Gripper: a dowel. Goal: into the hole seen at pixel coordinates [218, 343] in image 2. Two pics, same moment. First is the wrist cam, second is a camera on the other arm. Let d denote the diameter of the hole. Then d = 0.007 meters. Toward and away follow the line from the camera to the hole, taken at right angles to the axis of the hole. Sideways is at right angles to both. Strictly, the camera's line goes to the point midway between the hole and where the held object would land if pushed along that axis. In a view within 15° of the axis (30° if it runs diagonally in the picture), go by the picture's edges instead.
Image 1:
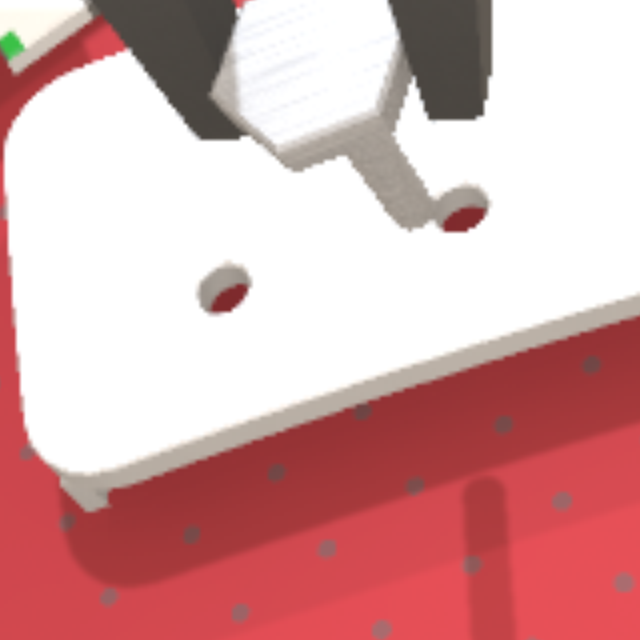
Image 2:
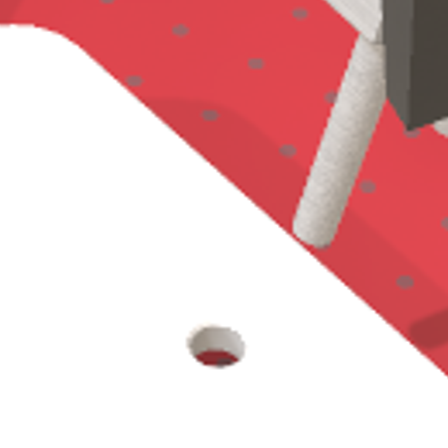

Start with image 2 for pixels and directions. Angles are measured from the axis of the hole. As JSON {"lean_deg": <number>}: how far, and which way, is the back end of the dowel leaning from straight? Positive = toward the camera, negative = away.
{"lean_deg": -5.2}
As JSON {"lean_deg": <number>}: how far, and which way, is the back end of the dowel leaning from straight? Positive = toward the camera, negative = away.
{"lean_deg": -5.2}
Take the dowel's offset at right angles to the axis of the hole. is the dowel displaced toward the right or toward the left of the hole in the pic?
toward the right
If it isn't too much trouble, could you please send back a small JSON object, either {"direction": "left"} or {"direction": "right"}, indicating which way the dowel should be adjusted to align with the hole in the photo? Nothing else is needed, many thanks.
{"direction": "left"}
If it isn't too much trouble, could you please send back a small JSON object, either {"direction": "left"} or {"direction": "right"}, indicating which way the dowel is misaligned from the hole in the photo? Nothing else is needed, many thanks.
{"direction": "right"}
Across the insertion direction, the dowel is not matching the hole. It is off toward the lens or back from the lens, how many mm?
Back from the lens, 4.4 mm.
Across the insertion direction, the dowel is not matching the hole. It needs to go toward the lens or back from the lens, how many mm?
Toward the lens, 4.4 mm.
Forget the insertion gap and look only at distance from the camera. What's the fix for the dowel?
Move it toward the camera.
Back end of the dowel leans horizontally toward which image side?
Right
